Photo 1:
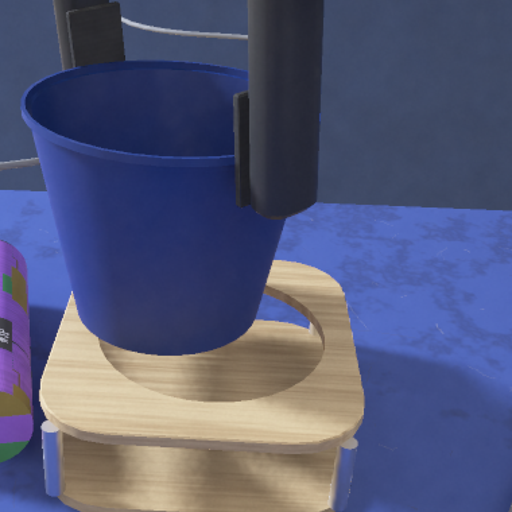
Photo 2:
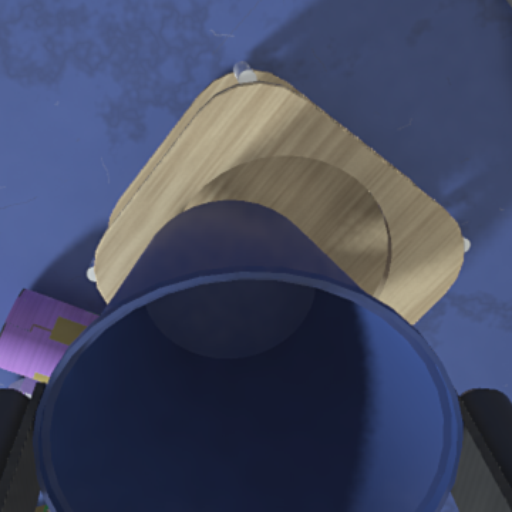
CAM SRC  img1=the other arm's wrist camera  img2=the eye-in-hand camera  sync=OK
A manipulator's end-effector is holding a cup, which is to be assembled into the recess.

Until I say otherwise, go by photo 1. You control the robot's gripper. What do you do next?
Shift the cup 13.3 mm to the right and 9.3 mm nearer to the camera. Then guide it straight in.
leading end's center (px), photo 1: [168, 304]
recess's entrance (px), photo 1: [212, 331]
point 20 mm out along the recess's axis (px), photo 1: [216, 271]
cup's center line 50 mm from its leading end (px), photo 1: [172, 144]
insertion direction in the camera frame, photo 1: [-0.07, 0.86, 0.50]
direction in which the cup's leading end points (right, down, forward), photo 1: [-0.07, 0.86, 0.50]
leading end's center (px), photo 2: [228, 283]
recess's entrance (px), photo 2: [280, 262]
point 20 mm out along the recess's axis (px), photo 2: [291, 299]
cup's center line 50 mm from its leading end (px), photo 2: [242, 413]
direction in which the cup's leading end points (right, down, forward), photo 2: [0.00, -0.31, 0.95]
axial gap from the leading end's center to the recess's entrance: 2.9 mm
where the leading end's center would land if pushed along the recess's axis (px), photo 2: [228, 278]
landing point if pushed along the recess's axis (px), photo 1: [167, 312]
